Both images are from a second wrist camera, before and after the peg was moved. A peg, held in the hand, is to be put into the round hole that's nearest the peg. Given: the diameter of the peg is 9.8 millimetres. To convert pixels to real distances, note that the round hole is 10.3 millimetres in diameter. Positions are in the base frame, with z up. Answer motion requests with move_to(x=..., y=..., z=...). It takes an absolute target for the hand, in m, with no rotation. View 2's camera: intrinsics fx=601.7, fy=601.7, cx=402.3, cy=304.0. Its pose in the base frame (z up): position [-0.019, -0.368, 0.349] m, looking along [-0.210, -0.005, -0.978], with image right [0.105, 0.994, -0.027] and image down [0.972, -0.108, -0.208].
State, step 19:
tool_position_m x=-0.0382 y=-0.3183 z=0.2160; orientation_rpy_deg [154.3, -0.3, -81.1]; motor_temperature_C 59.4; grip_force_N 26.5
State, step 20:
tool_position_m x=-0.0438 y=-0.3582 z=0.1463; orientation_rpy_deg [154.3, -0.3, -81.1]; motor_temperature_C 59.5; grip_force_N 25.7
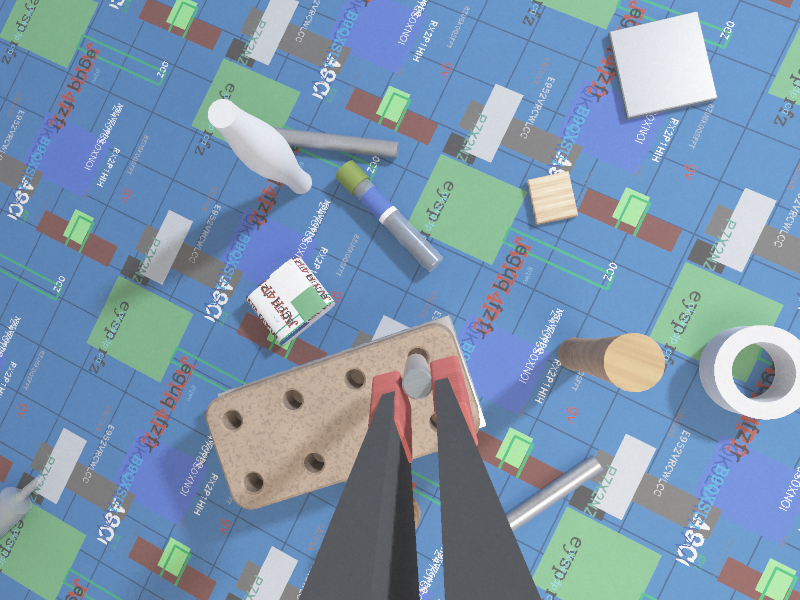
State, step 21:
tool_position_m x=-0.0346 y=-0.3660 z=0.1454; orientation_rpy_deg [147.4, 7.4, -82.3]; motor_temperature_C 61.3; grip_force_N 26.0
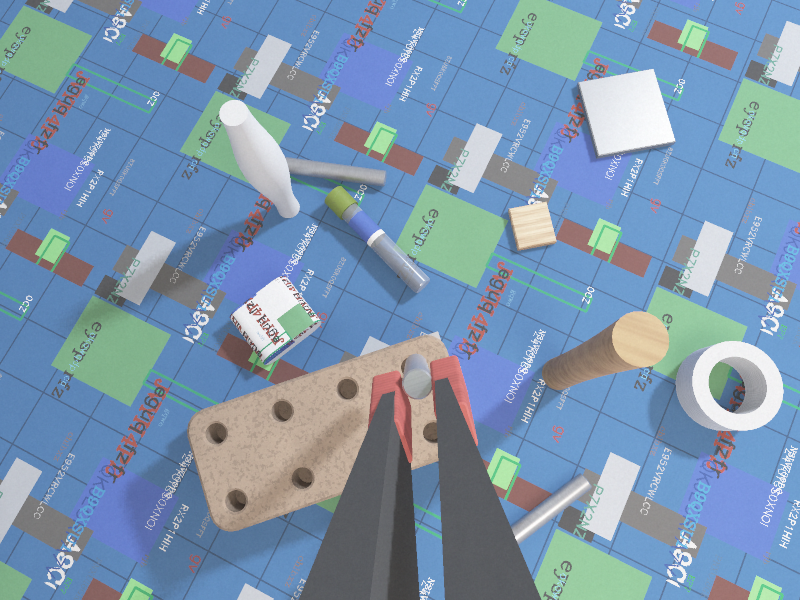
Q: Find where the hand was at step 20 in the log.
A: x=-0.0438 y=-0.3582 z=0.1463
